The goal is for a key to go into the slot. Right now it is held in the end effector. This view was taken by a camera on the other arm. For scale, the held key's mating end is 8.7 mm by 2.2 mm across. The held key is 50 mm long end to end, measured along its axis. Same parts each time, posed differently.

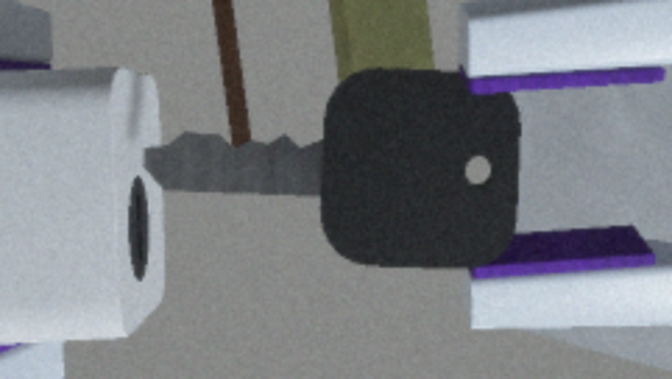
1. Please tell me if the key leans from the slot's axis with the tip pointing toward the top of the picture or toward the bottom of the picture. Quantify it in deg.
Up, 4.9 degrees
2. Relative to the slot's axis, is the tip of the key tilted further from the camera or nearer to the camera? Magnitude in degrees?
Nearer, 1.5 degrees
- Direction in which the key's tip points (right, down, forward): [-1.00, -0.05, -0.08]

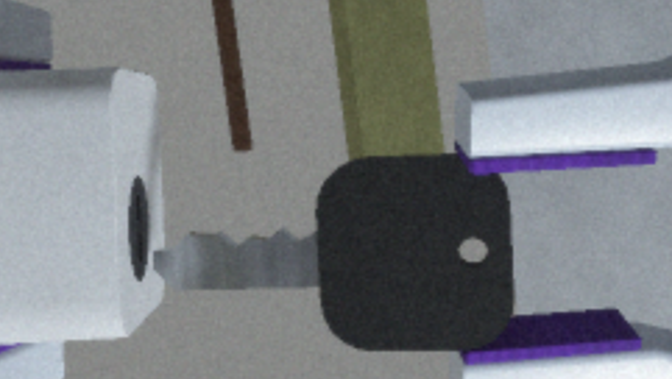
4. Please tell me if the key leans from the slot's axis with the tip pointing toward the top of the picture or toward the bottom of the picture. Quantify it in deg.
Up, 1.2 degrees
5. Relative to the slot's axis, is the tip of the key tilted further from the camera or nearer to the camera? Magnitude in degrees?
Further, 9.3 degrees
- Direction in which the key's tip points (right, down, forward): [-0.99, 0.04, 0.10]

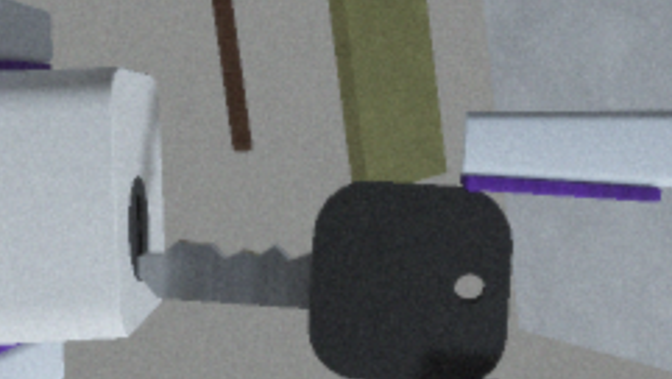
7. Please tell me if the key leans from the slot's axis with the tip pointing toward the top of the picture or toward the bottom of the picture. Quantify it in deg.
Up, 6.7 degrees
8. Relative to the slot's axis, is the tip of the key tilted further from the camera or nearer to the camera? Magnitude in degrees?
Further, 4.8 degrees
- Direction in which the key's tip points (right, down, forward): [-1.00, -0.06, 0.04]

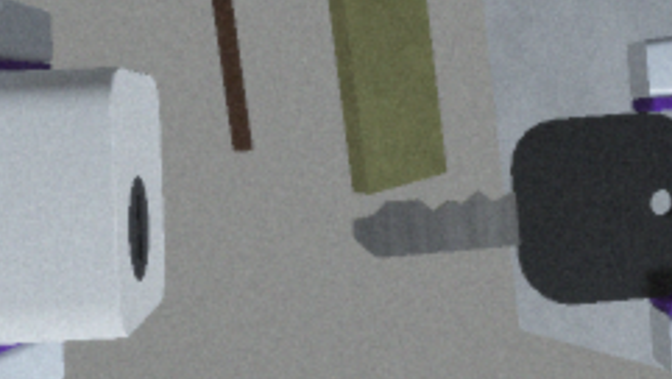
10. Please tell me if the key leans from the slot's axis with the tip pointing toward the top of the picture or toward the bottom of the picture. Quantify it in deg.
Down, 2.0 degrees
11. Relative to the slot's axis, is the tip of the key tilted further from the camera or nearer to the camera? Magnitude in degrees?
Further, 0.7 degrees
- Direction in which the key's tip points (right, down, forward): [-1.00, 0.08, -0.05]

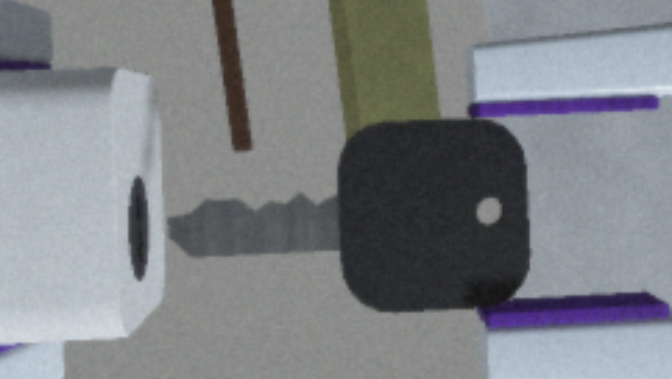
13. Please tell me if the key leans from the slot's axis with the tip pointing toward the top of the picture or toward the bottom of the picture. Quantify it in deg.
0.0 degrees
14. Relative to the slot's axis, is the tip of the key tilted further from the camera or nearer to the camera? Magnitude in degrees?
0.0 degrees
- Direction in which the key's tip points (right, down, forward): [-1.00, 0.04, -0.06]

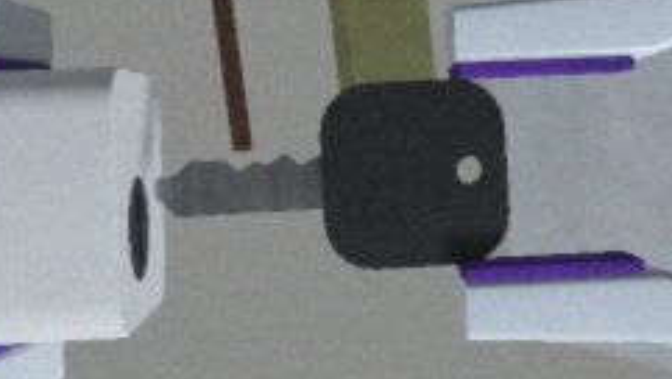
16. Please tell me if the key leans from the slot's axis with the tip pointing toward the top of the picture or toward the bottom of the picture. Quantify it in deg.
Down, 0.5 degrees
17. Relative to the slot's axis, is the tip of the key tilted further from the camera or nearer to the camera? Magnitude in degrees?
Further, 0.1 degrees
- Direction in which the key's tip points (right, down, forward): [-1.00, 0.05, -0.06]

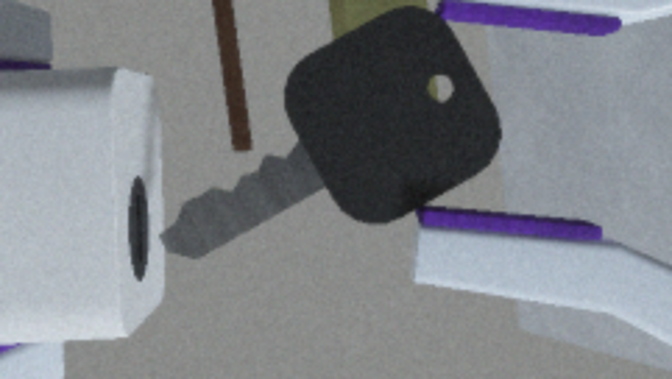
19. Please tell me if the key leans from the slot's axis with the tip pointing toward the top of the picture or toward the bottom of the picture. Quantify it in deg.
Down, 26.6 degrees
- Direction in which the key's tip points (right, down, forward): [-0.87, 0.48, -0.09]

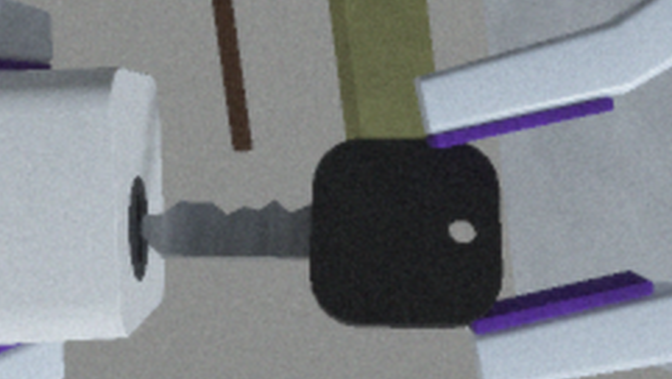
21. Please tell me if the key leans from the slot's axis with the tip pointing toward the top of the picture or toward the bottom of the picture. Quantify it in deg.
Up, 3.7 degrees
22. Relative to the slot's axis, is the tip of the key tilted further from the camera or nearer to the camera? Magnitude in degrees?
Further, 1.8 degrees
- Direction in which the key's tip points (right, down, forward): [-1.00, -0.02, -0.02]
